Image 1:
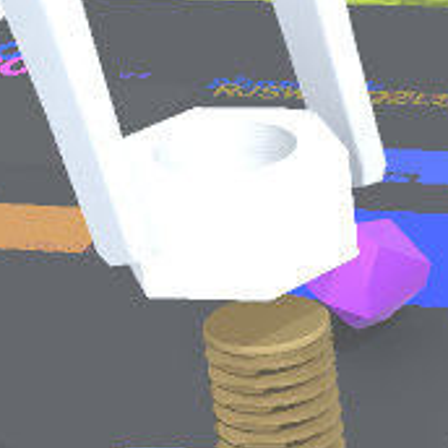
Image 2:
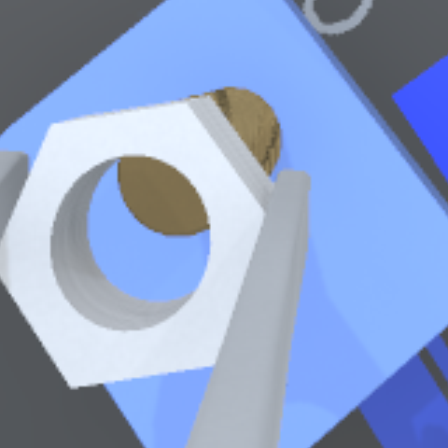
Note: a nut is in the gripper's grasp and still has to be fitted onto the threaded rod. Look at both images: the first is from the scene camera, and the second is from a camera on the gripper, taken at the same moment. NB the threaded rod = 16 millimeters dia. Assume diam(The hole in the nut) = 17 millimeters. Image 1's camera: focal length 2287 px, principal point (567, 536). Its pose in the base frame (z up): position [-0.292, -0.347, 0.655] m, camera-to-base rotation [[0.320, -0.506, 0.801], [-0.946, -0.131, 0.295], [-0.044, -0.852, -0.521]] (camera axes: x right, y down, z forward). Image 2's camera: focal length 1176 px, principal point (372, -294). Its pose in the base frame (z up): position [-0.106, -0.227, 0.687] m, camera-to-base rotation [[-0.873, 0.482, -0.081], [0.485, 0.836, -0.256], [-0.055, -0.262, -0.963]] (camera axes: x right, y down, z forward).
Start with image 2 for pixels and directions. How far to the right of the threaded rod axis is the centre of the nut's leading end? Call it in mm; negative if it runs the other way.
0

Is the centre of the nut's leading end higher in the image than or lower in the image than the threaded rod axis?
Lower
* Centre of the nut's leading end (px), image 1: (238, 254)
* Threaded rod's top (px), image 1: (265, 319)
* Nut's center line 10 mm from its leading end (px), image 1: (228, 176)
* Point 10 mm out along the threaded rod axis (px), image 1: (256, 243)
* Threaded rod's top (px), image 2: (178, 169)
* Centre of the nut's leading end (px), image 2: (160, 220)
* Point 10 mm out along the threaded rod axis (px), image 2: (159, 179)
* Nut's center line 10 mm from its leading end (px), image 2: (138, 235)
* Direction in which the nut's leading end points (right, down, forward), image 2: [0.06, 0.26, 0.96]
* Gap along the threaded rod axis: 7 mm
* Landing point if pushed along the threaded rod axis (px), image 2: (173, 211)
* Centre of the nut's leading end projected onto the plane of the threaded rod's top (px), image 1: (245, 306)
